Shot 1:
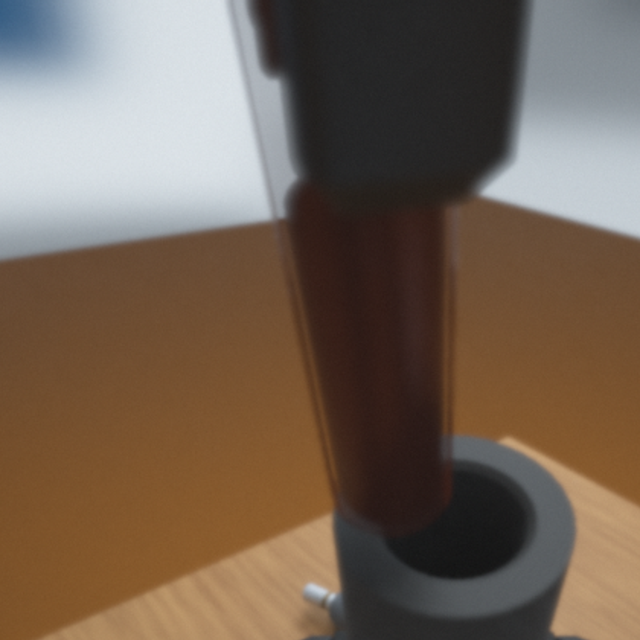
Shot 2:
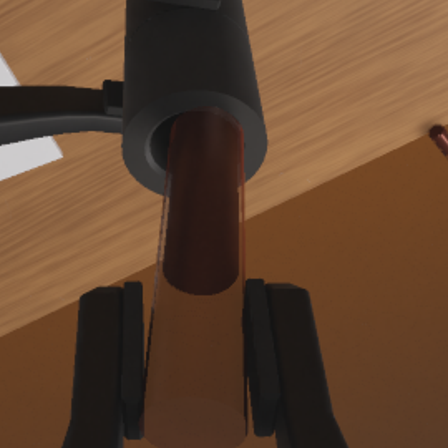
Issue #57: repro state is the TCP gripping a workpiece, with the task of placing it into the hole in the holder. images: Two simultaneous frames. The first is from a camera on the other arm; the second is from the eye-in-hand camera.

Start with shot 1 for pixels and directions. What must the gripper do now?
Tilt the workpiece's back end 6 degrees away from the camera, pivoting on its tip. Shift the workpiece 6 mm right. Then push it straight in.
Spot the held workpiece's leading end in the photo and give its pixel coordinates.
[392, 493]
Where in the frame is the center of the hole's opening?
[453, 515]
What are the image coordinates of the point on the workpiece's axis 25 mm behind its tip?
[370, 265]
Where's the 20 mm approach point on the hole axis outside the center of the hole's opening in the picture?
[465, 345]
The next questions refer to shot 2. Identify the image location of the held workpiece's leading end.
[207, 133]
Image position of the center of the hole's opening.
[194, 148]
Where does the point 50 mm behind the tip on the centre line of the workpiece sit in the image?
[194, 405]
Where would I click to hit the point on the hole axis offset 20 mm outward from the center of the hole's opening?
[201, 237]
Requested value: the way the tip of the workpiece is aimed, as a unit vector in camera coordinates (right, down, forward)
[0.07, -0.65, 0.76]
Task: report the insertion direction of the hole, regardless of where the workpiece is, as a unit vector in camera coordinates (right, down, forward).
[-0.02, -0.69, 0.72]
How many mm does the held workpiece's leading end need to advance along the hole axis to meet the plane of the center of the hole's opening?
3 mm
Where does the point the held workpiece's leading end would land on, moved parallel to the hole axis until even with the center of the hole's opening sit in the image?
[205, 121]
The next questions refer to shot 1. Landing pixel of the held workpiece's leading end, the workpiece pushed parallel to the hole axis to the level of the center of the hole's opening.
[392, 514]
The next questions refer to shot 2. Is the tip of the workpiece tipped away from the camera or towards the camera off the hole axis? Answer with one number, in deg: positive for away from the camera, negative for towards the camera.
4
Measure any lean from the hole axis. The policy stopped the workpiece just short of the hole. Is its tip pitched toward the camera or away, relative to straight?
Its tip is pitched away from the camera.
